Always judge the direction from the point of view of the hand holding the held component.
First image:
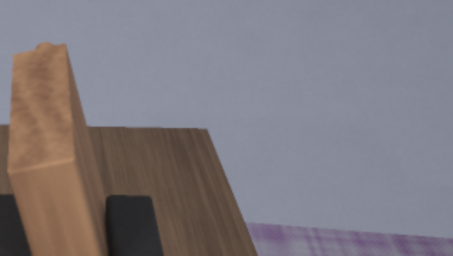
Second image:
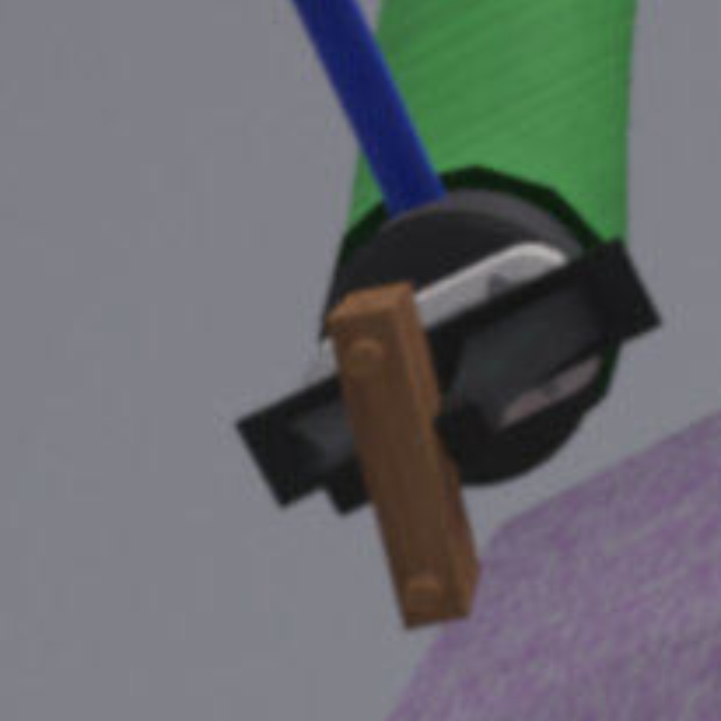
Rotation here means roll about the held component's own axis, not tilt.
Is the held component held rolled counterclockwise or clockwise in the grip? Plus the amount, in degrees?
14° counterclockwise
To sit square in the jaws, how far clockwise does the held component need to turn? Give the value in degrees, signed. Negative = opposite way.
14
